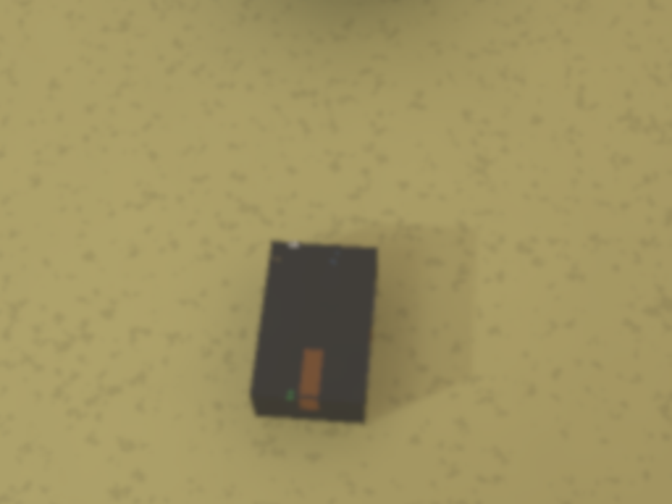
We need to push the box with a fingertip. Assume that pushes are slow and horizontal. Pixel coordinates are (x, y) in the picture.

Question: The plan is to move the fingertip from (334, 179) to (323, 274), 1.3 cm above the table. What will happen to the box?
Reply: It slides along with almost no turn.
